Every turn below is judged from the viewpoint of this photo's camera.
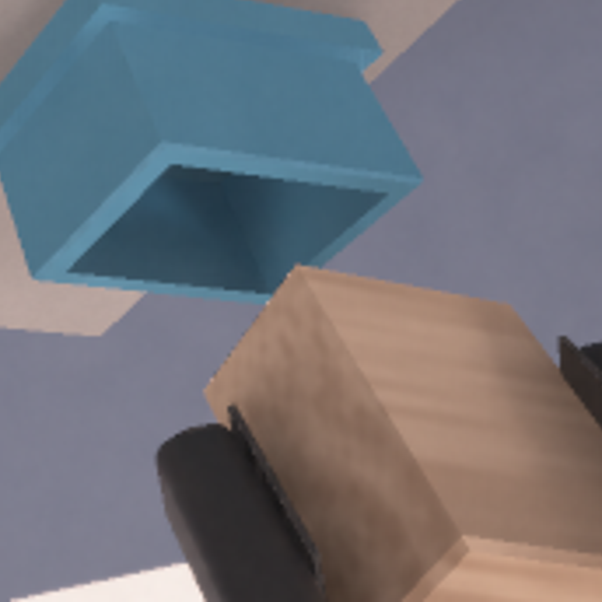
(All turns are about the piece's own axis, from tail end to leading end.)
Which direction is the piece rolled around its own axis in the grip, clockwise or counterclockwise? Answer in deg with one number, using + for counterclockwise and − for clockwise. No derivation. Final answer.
-32

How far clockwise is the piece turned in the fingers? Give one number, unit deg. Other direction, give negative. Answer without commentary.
+32
